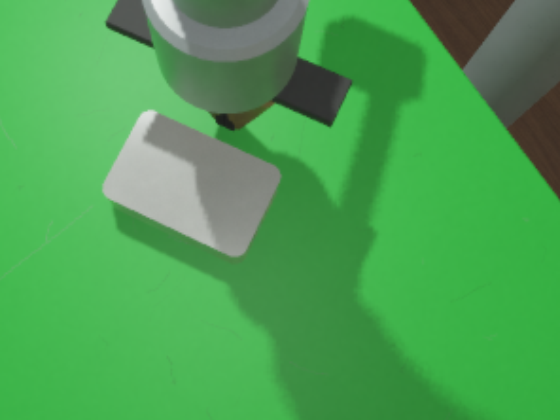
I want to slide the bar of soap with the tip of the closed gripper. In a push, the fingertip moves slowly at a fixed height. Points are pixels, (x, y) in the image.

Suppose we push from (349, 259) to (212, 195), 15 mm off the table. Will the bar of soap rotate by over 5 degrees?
No
